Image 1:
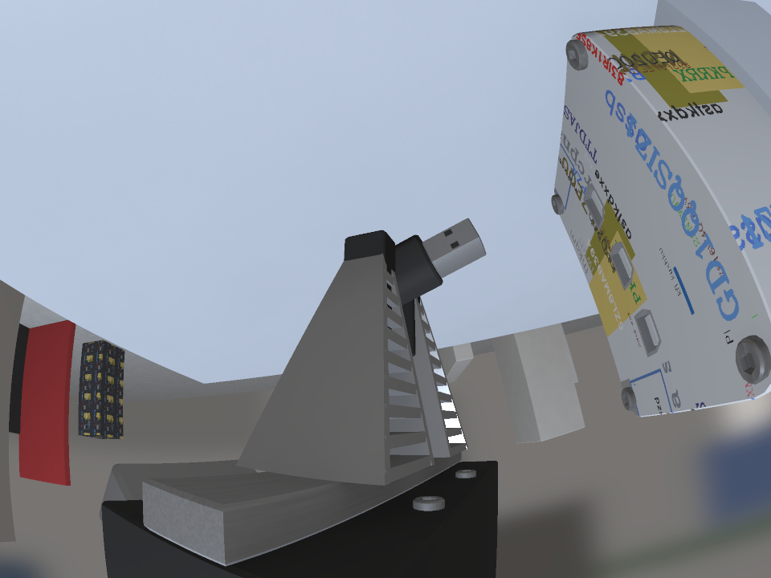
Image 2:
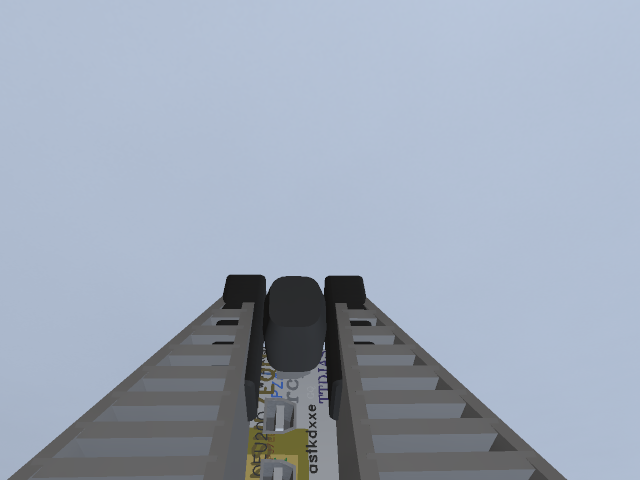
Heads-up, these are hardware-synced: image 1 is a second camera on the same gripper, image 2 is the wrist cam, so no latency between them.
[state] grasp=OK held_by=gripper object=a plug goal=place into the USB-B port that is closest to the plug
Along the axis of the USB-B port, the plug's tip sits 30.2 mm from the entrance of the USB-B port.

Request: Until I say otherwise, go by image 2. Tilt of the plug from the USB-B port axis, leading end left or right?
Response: Right
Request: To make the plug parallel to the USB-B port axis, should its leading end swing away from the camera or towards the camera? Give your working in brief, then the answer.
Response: Leading end at (294,361)
30 mm back along its center line: (295,305)
If it were straight, that would be at (310,277)
The difference has a component of 27.6 px towards the camera
At about 4.67 px/mm, that's 27.6 / 4.67 = 5.9 mm
Its tail end leans asin(5.9 / 30) = 11° that way, so its leading end points away from the camera
Answer: Towards
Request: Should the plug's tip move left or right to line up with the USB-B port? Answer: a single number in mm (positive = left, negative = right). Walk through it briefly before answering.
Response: Leading end at (294,361), USB-B port at (280,415)
Gap along the axis ≈ 30.2 mm
Pushed straight in, it lands at (283,414)
Its miss has a component of 3.2 px right
Scale that way ≈ 3.61 px/mm
Offset = 3.2 / 3.61 = 0.9 mm
Answer: 0.9
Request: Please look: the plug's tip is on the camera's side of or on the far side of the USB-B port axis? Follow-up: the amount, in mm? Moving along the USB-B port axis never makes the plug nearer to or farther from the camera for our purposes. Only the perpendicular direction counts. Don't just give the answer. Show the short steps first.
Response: Image 2: leading end at (294,361), USB-B port at (280,415)
Image 1: leading end at (476,234), USB-B port at (594,205)
Let g be the gap along the axis, d the offset away from image 2's camera, and s the offset to the right in image 2
s ≈ 0.9 mm
In image 2 it looks 11.6 mm out along the axis: 0.37 g + 0.93 d - 0.01 s = 11.6
In image 1 it looks 27.5 mm out along the axis: 0.92 g + 0.13 d - 0.37 s = 27.5
Solving: g = 30.2 mm, d = 0.5 mm
Answer: 0.5 mm to the far side
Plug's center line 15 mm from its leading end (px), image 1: (419,264)
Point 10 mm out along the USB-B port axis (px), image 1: (557,215)
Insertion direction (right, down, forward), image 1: [0.94, -0.27, -0.20]
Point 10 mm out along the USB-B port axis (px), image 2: (283,400)
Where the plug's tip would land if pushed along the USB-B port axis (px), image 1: (594,201)
